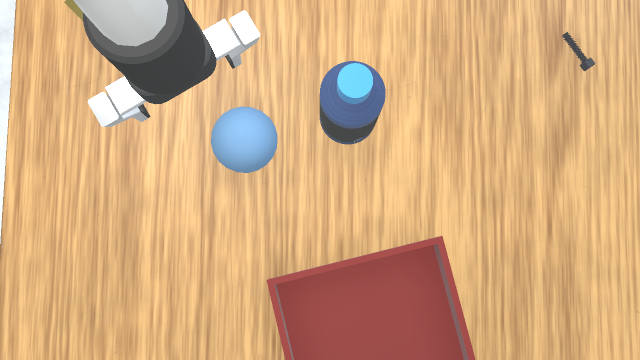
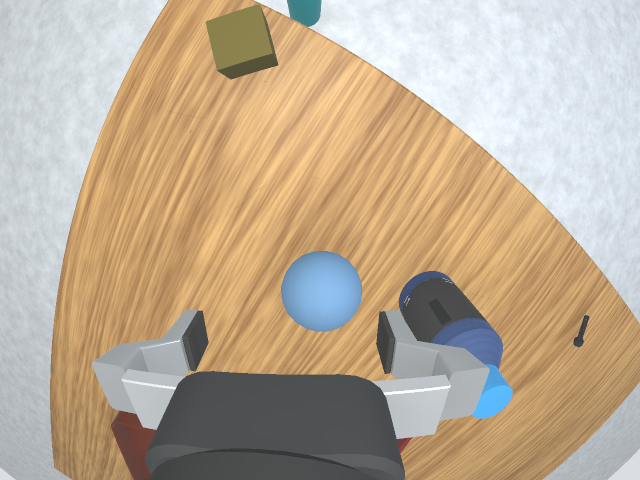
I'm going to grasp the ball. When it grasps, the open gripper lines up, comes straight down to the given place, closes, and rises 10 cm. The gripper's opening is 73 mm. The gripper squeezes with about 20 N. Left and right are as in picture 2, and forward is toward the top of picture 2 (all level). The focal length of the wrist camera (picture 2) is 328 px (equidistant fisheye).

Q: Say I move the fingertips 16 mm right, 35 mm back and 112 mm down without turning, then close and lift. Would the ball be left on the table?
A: No.

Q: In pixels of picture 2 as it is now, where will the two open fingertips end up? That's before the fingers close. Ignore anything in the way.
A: (275, 286) and (369, 286)

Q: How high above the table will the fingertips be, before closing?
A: 29 mm
